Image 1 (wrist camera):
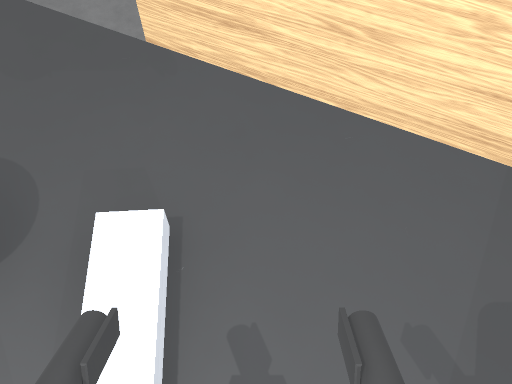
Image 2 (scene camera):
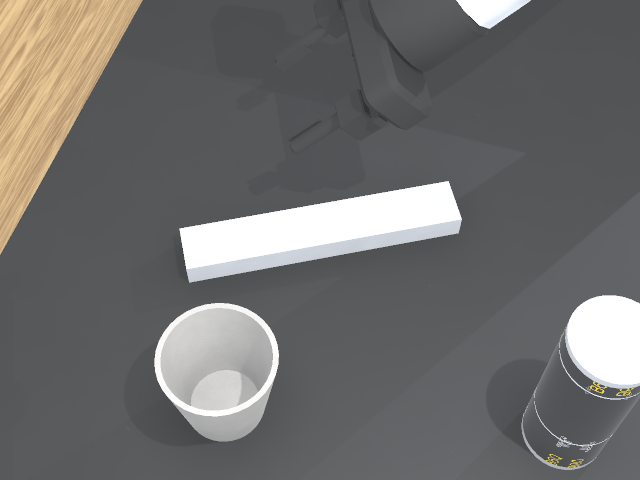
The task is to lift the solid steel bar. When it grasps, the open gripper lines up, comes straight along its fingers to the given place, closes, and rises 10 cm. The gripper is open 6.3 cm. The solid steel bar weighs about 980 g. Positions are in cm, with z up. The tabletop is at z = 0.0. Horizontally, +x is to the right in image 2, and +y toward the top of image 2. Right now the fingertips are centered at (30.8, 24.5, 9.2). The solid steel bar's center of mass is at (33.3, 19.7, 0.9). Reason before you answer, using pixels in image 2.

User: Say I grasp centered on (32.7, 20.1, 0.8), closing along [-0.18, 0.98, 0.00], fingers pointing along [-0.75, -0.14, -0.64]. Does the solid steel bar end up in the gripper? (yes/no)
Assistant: Open fingertips: (305, 191) and (321, 263)
Their height above the table: 0.8 cm
Way in: clear.
The fingers overlap it by 2.1 cm from their tips.
Width at the pads: 3.4 cm
Once gripped, the pads press on it head-on.
Weight: about 980 g
Center of mass: (321, 230)
The pads can hold that.
Answer: yes
